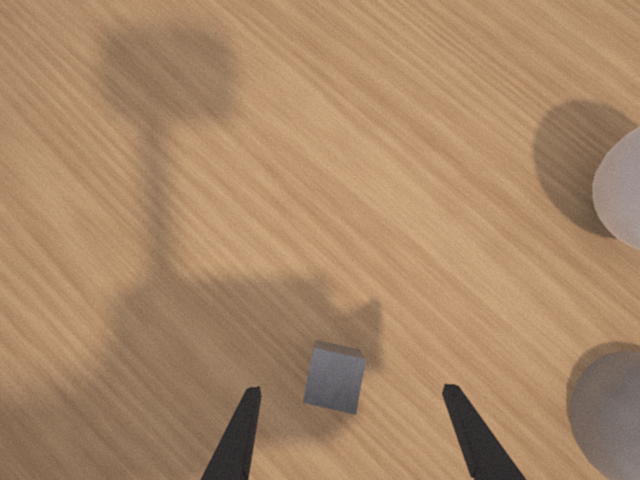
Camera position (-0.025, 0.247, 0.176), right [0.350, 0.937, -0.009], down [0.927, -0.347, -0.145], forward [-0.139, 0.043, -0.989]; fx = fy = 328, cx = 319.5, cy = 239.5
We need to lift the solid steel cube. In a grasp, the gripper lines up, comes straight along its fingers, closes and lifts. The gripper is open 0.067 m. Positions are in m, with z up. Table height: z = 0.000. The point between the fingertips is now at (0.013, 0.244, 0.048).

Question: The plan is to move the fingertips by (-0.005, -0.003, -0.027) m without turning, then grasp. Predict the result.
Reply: It's held firmly, and lifts cleanly.

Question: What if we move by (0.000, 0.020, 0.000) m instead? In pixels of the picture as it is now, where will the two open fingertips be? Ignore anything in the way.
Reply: (311, 371) and (492, 368)

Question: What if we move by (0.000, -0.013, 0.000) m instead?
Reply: (226, 404) and (409, 401)

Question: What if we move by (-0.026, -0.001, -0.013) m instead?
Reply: (244, 321) and (403, 318)

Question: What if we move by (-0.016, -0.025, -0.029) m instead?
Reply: (210, 357) and (356, 355)

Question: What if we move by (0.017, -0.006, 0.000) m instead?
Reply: (261, 444) and (447, 442)
